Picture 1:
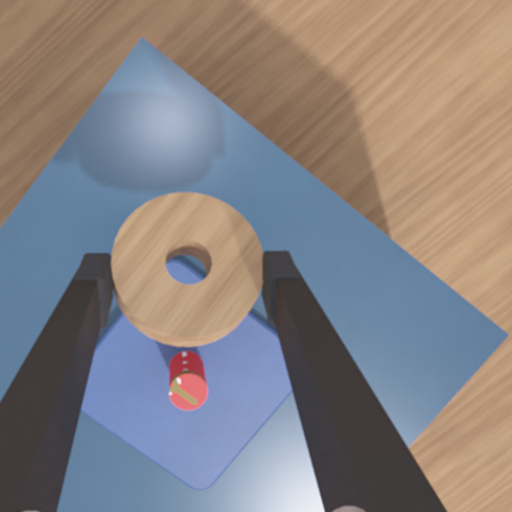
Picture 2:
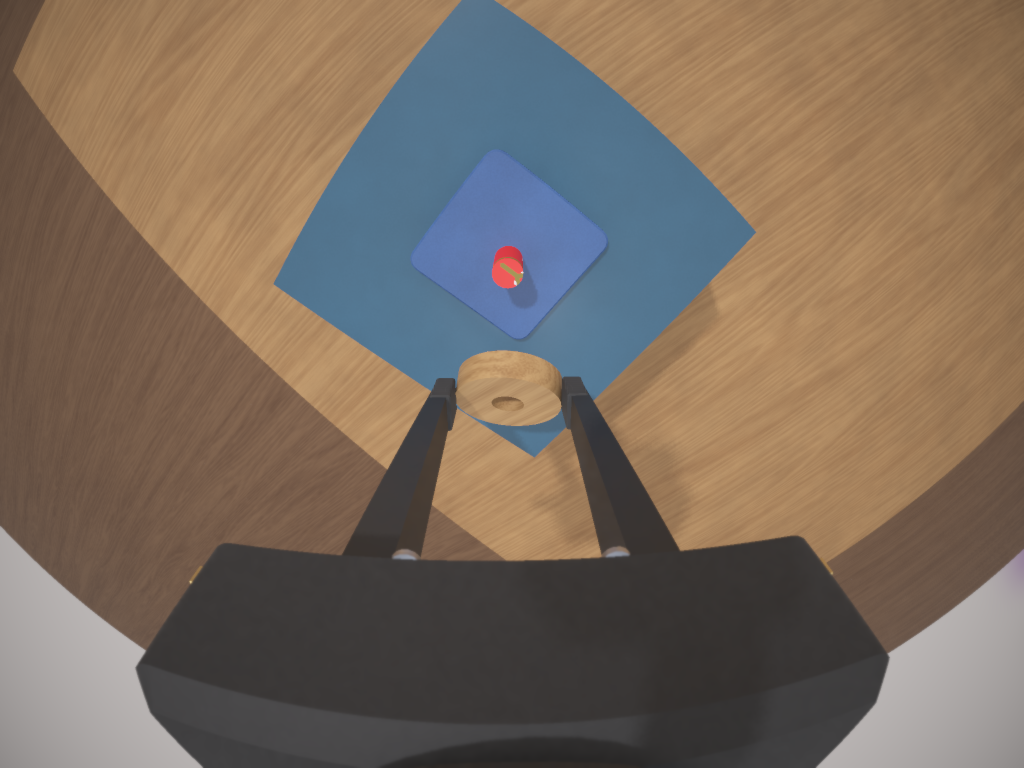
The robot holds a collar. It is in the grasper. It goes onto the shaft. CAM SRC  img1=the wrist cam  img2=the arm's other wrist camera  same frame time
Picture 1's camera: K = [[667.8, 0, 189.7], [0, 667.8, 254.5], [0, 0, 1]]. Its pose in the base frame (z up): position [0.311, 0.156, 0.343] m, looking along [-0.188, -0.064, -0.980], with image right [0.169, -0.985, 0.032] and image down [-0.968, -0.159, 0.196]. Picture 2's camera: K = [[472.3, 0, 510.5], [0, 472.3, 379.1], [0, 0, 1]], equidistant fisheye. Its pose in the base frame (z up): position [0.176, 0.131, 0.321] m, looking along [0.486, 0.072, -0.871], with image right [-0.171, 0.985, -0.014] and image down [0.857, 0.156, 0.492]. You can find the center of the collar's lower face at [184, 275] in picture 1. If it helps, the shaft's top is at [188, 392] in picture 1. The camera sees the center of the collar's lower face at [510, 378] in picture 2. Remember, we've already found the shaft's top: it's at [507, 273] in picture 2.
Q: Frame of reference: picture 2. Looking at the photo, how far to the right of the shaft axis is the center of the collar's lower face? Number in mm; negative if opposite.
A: +3.0
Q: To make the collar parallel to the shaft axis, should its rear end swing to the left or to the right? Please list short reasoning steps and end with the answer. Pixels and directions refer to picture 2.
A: Leading end at [510, 378]
10 mm back along its center line: [508, 400]
If it were straight, that would be at [509, 391]
The difference has a component of 1.3 px to the left
At about 2.56 px/mm, that's 1.3 / 2.56 = 0.5 mm
Its rear end leans asin(0.5 / 10) = 3° that way, so its leading end points to the right
Final answer: right
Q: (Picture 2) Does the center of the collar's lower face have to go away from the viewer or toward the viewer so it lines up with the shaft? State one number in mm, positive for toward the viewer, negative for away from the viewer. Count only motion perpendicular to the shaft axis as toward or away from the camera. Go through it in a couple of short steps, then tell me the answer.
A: Picture 2: leading end at [510, 378], shaft at [507, 273]
Picture 1: leading end at [184, 275], shaft at [188, 392]
Let g be the gap along the axis, d the offset away from picture 2's camera, and s the offset to the right in picture 2
s ≈ 3.0 mm
In picture 2 it looks 41.9 mm out along the axis: 0.29 g + 0.96 d - 0.03 s = 41.9
In picture 1 it looks -33.1 mm out along the axis: 0.39 g - 0.92 d - 0.1 s = -33.1
Solving: g = 11.1 mm, d = 40.4 mm
Final answer: +40.4
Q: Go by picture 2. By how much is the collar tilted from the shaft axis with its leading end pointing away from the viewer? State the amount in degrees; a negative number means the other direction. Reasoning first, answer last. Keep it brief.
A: If it were straight, the collar would be seen about 29° from end-on
It's seen about 61° from end-on
Its rear end leans 61 - 29 = 32° away from the viewer, so its leading end points toward the viewer
Final answer: -32
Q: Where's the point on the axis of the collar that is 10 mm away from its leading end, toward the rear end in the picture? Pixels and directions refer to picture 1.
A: [188, 264]
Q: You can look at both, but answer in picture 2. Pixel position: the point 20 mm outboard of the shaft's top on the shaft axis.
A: [506, 289]
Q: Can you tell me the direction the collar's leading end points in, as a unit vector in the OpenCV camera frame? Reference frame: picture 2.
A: [0.09, -0.87, 0.49]
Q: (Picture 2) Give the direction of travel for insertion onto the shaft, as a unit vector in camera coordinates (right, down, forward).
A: [0.01, -0.49, 0.87]
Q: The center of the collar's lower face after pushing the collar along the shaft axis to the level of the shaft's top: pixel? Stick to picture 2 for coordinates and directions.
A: [510, 365]
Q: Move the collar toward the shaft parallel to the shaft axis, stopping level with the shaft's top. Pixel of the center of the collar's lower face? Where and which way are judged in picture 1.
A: [183, 267]
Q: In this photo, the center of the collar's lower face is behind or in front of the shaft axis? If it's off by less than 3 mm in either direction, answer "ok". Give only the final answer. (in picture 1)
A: in front
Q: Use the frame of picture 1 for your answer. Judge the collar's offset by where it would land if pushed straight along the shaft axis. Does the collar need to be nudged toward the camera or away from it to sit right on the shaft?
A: Away from it
